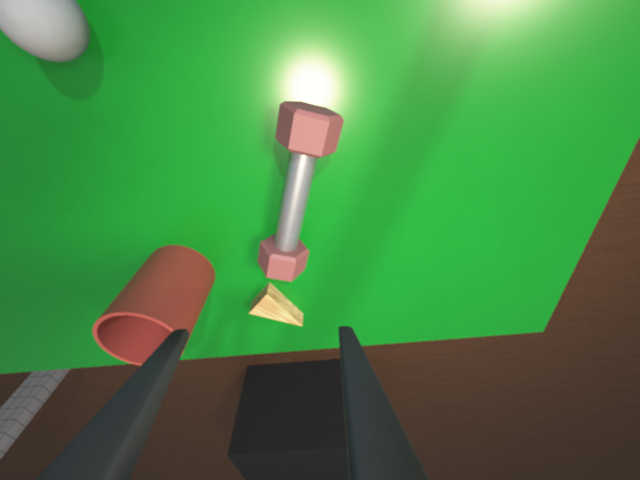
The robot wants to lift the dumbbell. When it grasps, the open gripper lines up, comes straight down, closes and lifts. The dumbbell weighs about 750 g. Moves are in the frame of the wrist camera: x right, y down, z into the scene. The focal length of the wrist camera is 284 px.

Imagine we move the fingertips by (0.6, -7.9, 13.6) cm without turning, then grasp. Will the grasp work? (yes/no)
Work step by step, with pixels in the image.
Open fingertips: (262, 200) and (335, 198)
Their height above the table: 2.0 cm
Way in: clear.
The fingers overlap it by 1.4 cm from their tips.
Width at the pads: 2.5 cm
Once gripped, the pads press on it about 15° from head-on.
Weight: about 750 g
Center of mass: (294, 201), 0.1 cm horizontally from the middle of where it's gripped
The pads can hold that.
Answer: yes

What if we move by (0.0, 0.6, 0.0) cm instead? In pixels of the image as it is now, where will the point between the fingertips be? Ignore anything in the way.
(263, 344)

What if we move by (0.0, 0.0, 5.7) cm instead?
(280, 302)

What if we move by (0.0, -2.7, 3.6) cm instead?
(275, 263)

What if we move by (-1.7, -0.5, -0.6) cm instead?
(221, 323)

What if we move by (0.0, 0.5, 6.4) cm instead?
(282, 307)

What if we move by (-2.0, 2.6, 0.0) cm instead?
(220, 388)

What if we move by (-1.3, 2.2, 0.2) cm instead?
(235, 377)

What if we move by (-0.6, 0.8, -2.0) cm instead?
(238, 368)
